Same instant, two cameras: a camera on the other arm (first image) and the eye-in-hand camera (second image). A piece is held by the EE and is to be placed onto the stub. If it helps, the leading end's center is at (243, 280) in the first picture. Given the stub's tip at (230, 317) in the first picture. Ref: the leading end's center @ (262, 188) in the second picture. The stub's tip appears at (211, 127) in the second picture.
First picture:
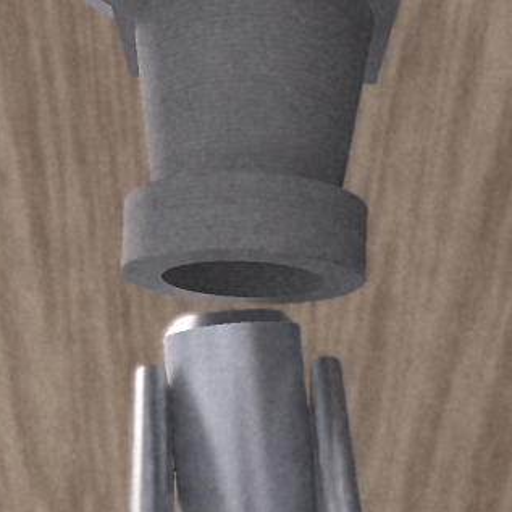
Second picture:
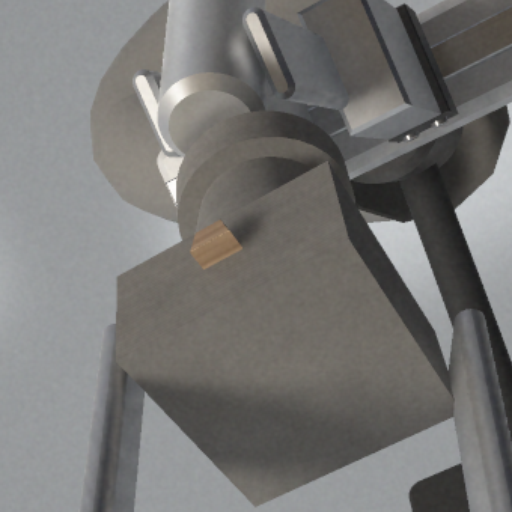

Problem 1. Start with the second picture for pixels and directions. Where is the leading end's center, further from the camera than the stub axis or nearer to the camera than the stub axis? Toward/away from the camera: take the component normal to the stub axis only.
Further
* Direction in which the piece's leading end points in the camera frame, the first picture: [-0.04, 1.00, -0.08]
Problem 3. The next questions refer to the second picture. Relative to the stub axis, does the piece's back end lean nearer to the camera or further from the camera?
Nearer
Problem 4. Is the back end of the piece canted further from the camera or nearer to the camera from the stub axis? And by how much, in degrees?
6 degrees nearer
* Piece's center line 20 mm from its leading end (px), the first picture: (249, 120)
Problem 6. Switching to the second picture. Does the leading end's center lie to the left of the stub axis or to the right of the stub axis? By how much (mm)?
8.7 mm right
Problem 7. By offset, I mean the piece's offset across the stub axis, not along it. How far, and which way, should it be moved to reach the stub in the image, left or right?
8.7 mm left
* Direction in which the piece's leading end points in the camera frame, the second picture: [-0.10, -0.67, 0.73]
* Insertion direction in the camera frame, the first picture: [0.09, 1.00, -0.04]
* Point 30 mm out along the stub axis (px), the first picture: (210, 97)
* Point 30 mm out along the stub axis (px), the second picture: (206, 248)
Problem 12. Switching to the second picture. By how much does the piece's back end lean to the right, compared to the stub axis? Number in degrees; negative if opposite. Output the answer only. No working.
5
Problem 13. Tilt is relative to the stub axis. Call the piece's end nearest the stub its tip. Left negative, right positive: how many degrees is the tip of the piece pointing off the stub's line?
-5°
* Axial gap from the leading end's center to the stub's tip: 2.5 mm
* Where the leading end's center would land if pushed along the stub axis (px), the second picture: (262, 178)
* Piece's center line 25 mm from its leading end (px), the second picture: (277, 275)
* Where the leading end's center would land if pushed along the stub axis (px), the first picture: (244, 301)
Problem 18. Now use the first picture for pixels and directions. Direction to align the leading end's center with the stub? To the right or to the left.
Left
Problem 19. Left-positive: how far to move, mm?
2.0 mm
